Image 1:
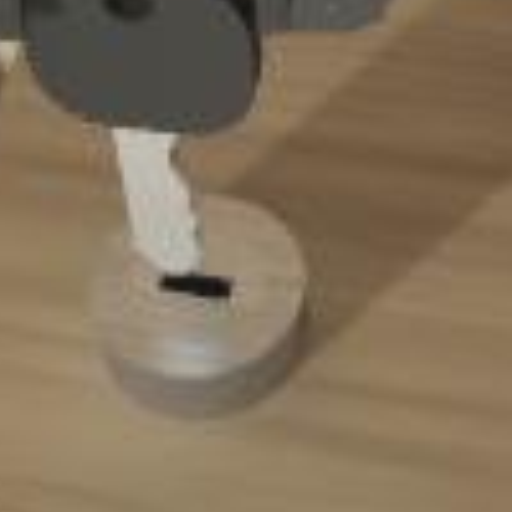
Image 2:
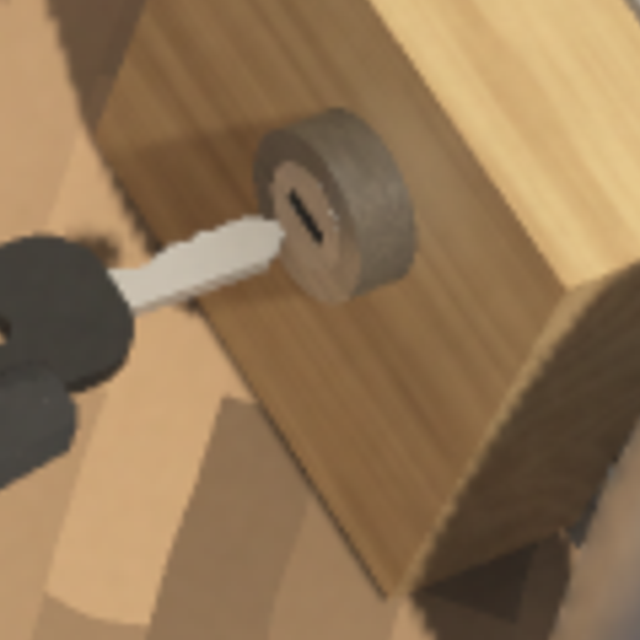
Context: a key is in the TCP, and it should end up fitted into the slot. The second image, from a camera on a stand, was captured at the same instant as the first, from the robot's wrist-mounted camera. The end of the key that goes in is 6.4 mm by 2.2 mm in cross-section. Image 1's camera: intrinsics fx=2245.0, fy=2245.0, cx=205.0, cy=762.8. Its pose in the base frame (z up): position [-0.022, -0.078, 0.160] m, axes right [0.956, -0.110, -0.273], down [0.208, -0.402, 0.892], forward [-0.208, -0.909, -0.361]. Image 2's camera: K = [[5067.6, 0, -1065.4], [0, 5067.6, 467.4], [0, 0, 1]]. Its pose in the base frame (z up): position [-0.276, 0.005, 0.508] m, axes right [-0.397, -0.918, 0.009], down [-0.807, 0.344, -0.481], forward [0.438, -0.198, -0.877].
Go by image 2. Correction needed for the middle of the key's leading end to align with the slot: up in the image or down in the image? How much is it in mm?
0 mm

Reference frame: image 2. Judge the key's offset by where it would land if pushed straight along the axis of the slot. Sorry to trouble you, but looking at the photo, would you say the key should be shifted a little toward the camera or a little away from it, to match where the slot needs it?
away
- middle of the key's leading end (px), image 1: (177, 263)
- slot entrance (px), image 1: (196, 284)
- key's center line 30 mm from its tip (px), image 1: (139, 29)
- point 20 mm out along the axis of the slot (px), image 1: (169, 140)
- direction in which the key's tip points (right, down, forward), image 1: [0.09, 0.40, 0.91]
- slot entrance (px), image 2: (305, 216)
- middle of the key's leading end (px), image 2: (278, 232)
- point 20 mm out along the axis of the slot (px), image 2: (142, 279)
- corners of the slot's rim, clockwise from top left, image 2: (292, 186), (324, 235), (319, 247), (287, 198)
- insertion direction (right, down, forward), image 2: [0.92, -0.34, 0.20]
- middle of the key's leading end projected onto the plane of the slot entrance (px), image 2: (312, 219)
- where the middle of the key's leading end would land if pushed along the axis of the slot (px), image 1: (183, 291)

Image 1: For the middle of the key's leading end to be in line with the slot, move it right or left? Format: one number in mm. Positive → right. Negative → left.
1

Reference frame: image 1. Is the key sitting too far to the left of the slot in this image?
Yes
